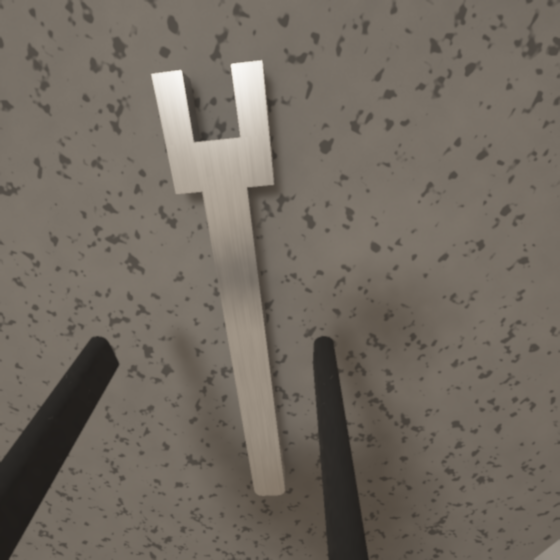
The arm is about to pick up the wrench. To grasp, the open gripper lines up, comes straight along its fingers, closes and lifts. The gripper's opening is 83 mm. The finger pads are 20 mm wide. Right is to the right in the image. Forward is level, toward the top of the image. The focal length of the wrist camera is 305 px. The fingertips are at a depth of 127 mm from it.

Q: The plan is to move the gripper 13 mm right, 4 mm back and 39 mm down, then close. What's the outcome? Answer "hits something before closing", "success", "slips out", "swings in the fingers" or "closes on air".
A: success
